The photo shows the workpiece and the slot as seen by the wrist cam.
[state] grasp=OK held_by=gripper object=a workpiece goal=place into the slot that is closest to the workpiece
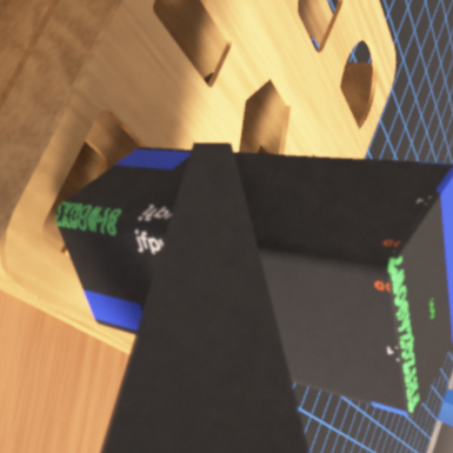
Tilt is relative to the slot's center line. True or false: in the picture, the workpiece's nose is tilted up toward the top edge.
False

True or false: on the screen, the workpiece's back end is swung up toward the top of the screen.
True

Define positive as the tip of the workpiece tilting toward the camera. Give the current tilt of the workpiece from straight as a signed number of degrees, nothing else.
-4

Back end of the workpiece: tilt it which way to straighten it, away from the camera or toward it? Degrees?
Away from the camera, 4°

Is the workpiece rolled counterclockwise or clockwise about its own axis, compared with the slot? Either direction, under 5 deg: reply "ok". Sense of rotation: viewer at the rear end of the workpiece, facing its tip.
clockwise

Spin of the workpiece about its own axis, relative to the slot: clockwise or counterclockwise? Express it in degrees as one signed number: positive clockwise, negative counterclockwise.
33

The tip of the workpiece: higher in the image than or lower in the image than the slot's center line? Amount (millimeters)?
lower, 8 mm

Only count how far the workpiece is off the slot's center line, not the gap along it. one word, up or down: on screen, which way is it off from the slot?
down
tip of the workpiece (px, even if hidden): (121, 234)
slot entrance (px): (111, 201)
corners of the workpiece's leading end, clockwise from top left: (52, 211), (143, 145), (176, 253), (98, 326)
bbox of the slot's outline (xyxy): [36, 103, 172, 288]
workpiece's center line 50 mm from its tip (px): (281, 261)
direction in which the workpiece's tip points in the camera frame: [-0.77, -0.11, 0.63]
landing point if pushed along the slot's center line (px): (106, 230)
